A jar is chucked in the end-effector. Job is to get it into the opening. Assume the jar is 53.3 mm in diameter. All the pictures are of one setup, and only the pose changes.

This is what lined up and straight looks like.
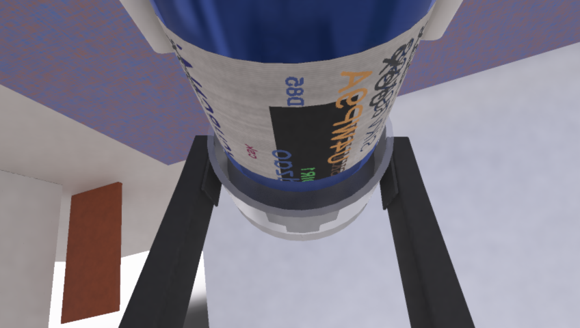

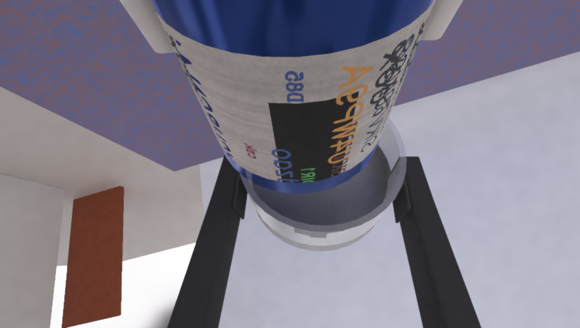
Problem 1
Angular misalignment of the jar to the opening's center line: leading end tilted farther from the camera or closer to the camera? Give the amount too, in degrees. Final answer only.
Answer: 0.8° closer

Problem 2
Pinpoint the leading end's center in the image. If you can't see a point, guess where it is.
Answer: (298, 124)

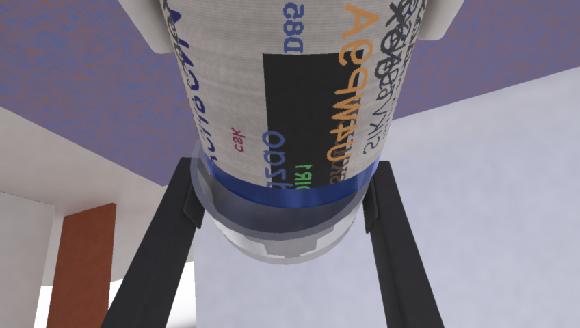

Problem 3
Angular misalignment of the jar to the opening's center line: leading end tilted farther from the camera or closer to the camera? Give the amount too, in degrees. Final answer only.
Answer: 13.3° closer

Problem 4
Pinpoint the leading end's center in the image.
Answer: (292, 145)

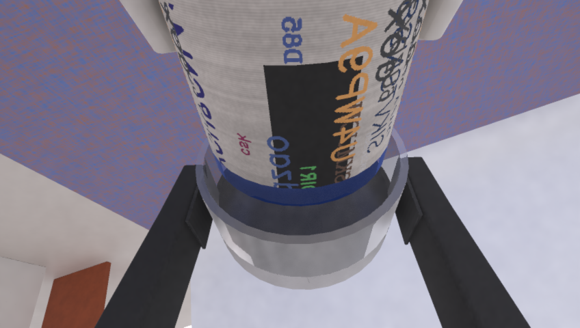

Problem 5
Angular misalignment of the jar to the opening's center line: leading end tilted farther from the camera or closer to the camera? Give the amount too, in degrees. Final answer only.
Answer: 0.1° closer

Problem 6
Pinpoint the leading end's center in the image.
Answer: (299, 141)

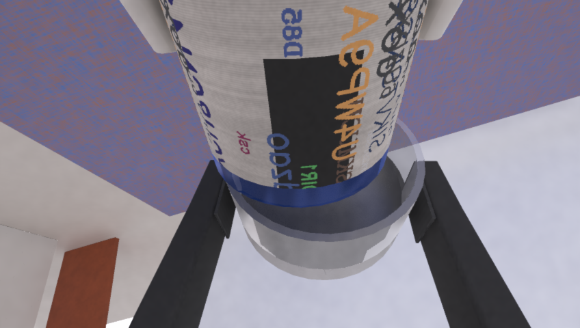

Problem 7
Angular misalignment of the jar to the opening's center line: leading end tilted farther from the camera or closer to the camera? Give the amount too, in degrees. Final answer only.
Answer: 5.1° closer

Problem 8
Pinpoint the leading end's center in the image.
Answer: (299, 143)

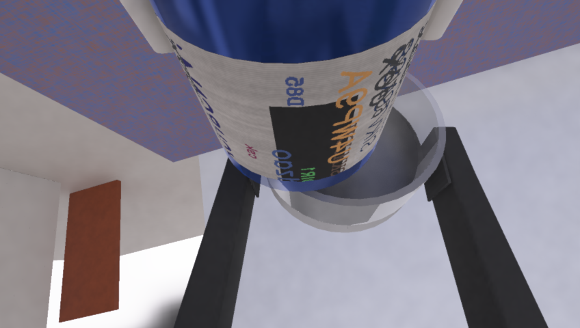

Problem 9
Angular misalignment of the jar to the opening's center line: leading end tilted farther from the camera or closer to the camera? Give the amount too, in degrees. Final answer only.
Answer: 0.1° closer

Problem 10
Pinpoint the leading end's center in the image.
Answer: (298, 122)

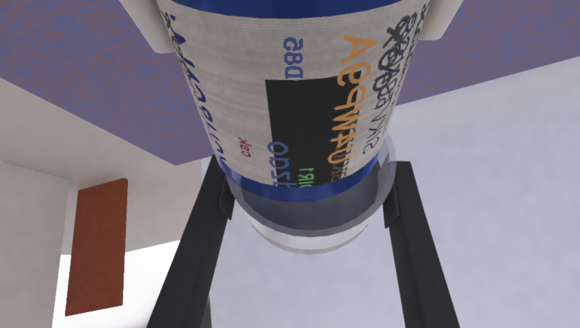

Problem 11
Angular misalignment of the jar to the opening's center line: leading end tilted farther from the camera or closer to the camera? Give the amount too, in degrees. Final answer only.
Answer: 10.3° closer

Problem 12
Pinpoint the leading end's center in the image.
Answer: (296, 135)

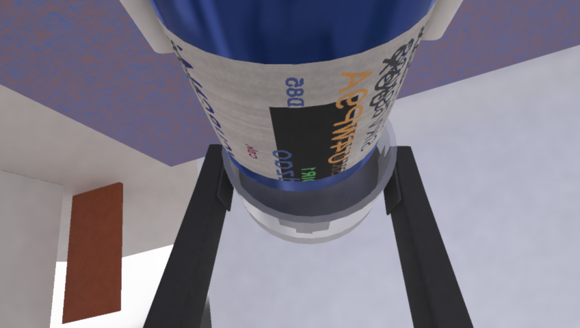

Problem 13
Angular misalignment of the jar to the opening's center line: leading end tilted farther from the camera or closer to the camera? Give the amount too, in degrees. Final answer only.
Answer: 0.2° farther

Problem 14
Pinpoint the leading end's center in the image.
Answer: (299, 122)
